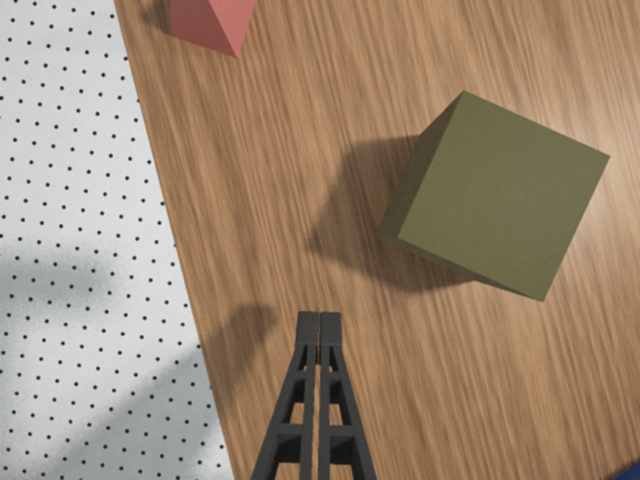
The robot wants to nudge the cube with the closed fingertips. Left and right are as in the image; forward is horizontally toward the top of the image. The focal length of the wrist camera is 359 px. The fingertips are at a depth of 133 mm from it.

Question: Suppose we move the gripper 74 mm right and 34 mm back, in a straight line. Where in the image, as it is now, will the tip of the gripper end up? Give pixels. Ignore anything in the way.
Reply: [518, 413]

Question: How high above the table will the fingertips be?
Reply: 45 mm

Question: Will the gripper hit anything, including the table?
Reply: No

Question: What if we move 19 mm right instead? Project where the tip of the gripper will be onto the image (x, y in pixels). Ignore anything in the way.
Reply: [369, 322]

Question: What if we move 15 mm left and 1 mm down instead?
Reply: [280, 321]

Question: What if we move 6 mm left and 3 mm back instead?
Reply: [302, 330]

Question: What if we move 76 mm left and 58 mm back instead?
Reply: [116, 474]

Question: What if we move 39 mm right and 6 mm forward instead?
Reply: [423, 305]

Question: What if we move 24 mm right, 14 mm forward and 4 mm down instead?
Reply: [382, 284]

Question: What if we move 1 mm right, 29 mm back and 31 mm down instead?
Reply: [322, 367]
